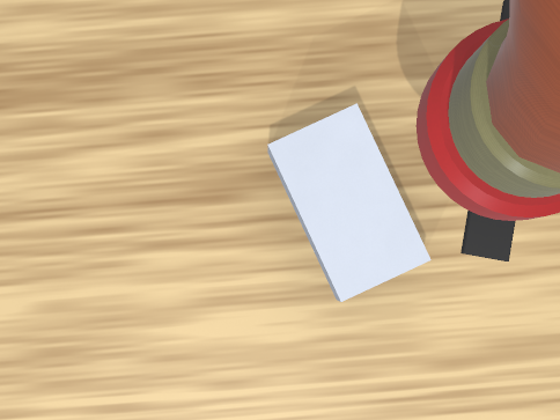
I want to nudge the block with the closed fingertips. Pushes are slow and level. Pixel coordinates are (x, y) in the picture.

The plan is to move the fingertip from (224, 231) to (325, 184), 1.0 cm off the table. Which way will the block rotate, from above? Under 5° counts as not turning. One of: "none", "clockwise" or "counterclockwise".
clockwise

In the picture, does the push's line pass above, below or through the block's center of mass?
Above it

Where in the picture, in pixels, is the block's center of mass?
(346, 204)
